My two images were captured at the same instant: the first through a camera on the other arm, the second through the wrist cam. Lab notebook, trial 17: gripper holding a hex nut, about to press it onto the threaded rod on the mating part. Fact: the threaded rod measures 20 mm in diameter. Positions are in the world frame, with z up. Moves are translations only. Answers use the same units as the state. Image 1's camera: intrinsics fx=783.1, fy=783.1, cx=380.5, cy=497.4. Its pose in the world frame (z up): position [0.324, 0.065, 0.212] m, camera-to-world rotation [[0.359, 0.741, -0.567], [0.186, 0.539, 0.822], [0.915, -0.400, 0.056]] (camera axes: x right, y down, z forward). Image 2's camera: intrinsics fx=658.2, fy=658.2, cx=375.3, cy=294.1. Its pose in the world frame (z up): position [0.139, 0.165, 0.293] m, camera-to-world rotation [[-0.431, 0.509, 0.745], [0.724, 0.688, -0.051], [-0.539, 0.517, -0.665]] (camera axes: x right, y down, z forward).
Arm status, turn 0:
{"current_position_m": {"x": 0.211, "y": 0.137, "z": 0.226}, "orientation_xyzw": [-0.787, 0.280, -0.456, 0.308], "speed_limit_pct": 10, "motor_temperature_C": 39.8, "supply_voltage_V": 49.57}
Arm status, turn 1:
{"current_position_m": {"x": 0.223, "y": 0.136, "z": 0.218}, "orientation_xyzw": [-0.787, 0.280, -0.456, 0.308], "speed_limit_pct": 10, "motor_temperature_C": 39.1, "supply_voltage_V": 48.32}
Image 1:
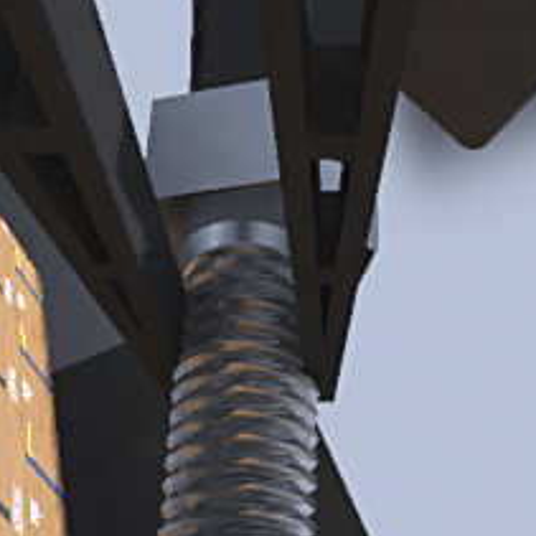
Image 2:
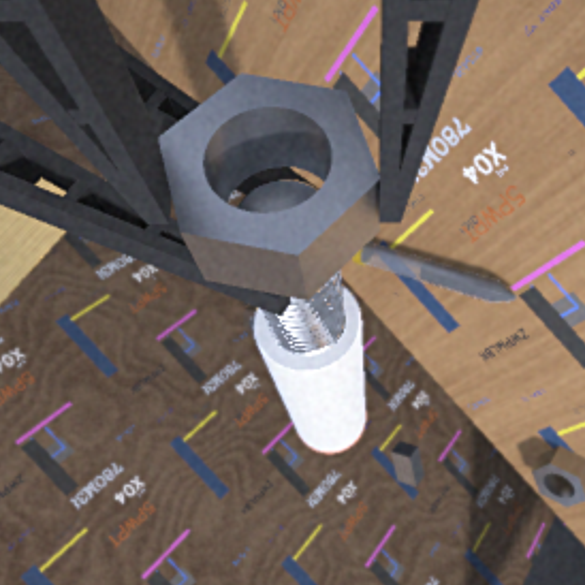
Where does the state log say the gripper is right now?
{"x": 0.223, "y": 0.136, "z": 0.218}

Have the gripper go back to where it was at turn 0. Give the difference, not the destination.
{"x": -0.012, "y": 0.001, "z": 0.008}
